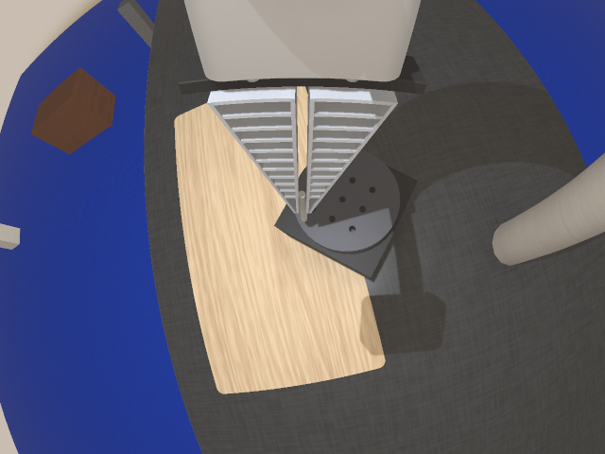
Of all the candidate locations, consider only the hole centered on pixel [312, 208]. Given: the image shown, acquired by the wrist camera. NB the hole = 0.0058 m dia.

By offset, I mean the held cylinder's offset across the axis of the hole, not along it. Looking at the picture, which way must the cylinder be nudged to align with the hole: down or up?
Up
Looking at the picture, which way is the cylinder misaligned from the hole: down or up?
Down
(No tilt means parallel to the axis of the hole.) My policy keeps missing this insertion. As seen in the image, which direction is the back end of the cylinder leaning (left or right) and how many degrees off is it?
Right, 8.3 degrees
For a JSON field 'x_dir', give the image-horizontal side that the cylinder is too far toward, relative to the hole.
left
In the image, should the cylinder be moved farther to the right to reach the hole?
Yes
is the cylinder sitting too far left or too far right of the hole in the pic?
too far left
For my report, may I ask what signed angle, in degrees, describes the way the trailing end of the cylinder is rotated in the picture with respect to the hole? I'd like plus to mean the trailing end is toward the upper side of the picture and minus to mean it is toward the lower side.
+2.3°
